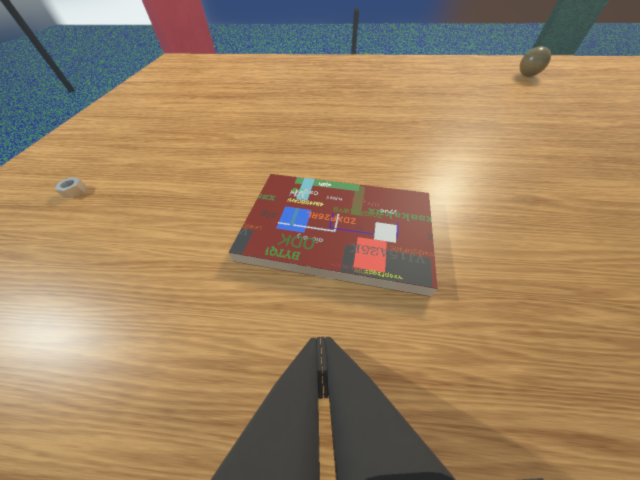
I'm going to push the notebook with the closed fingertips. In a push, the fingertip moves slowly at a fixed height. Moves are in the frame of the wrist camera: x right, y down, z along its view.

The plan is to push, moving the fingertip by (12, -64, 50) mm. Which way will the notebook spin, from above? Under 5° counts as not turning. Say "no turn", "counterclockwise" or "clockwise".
no turn

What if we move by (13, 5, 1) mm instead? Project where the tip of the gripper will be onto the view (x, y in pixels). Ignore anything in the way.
(342, 354)
